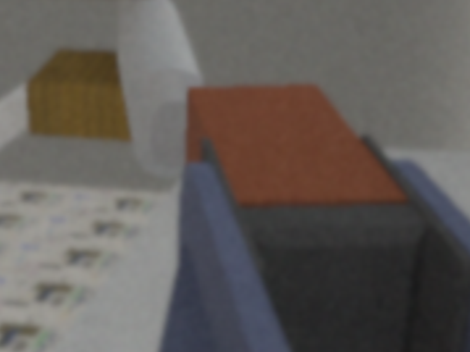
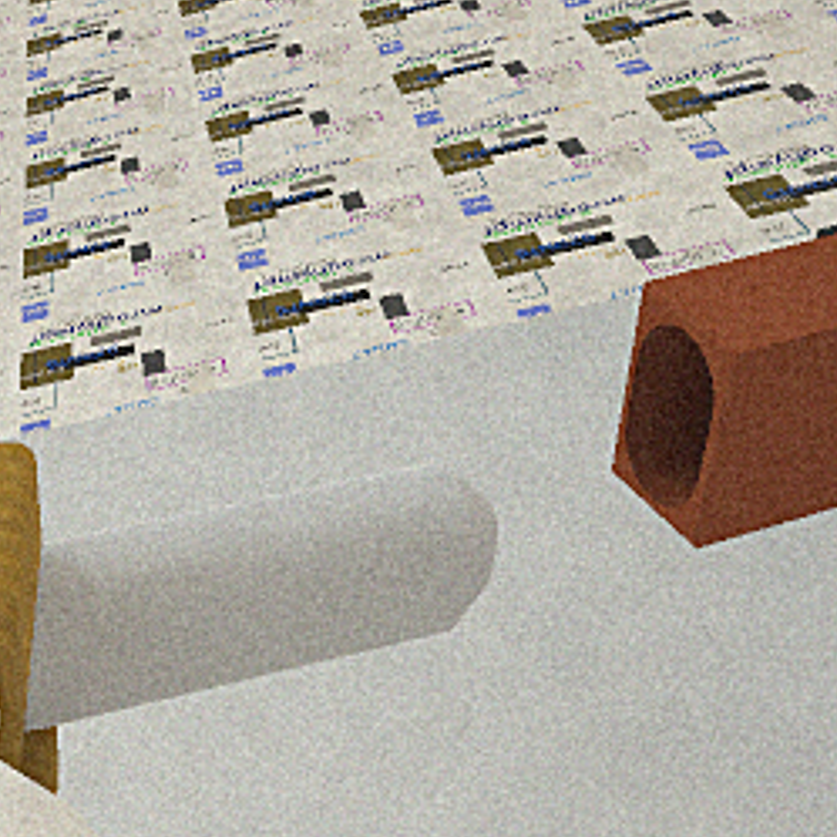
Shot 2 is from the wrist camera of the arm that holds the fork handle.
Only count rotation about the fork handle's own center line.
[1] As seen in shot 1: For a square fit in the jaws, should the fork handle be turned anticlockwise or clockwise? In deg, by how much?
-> anticlockwise, 2°
